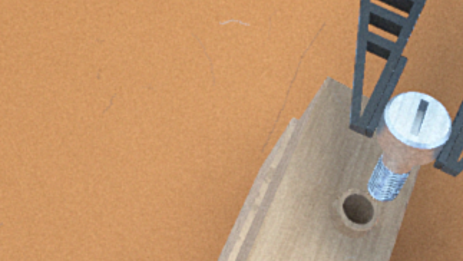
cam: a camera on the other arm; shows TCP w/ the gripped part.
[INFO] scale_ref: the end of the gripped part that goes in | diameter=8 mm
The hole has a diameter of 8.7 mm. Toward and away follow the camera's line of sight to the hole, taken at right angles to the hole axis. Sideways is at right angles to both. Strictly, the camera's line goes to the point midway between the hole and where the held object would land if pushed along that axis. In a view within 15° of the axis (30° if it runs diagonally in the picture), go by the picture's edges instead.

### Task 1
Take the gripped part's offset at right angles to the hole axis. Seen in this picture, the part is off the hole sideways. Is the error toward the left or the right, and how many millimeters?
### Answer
Toward the right, 1.0 mm
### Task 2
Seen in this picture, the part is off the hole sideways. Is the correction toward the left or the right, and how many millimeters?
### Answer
Toward the left, 1.0 mm
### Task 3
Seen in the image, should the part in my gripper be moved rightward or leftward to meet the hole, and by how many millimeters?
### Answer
Leftward, 1.0 mm
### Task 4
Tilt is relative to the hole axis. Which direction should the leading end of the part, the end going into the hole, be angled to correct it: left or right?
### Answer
left
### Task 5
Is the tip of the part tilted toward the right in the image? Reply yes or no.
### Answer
yes
